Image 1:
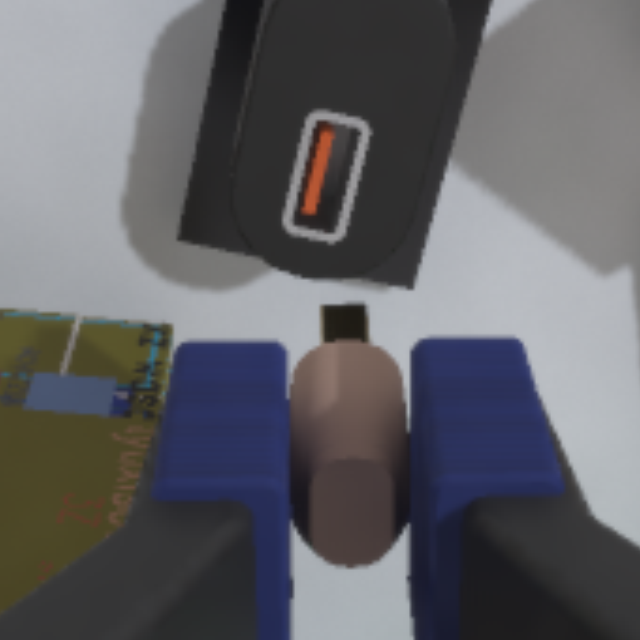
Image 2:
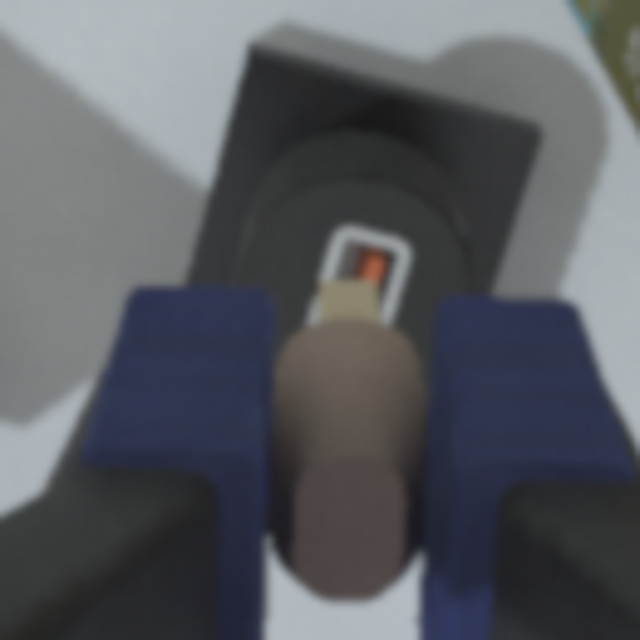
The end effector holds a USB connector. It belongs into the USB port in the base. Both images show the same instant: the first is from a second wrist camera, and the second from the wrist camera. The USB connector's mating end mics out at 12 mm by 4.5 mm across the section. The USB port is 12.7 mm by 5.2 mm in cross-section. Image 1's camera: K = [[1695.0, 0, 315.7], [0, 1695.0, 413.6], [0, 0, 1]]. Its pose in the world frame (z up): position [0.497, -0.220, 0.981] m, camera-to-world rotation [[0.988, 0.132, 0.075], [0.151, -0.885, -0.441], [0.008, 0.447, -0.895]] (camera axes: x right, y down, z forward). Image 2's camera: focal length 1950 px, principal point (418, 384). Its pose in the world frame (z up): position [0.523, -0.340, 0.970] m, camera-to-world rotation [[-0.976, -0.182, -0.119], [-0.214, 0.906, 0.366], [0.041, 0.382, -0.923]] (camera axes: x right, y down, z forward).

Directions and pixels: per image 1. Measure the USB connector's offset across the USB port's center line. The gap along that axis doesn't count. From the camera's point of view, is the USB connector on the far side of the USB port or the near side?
The far side
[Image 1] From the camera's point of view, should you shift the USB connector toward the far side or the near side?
The near side
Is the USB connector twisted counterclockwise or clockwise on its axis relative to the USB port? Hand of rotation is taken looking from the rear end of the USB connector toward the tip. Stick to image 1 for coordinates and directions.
counterclockwise
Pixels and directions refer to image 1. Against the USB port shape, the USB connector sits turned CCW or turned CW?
CCW
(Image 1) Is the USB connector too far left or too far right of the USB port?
right
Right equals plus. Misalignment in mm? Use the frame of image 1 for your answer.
1 mm
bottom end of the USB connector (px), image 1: (343, 360)
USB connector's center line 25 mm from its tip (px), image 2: (348, 497)
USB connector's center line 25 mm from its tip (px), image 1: (350, 485)
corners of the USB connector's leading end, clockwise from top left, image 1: (320, 303), (367, 302), (366, 415), (321, 415)
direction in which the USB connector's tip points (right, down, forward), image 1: [-0.01, -0.45, 0.89]
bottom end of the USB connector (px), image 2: (346, 354)
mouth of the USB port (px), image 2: (354, 306)
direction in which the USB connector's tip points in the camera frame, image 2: [-0.04, -0.38, 0.92]
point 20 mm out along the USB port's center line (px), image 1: (328, 241)
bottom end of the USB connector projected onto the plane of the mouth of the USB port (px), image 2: (343, 225)
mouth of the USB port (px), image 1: (325, 177)
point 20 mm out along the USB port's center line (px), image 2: (356, 389)
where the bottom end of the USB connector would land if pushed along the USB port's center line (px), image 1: (337, 243)
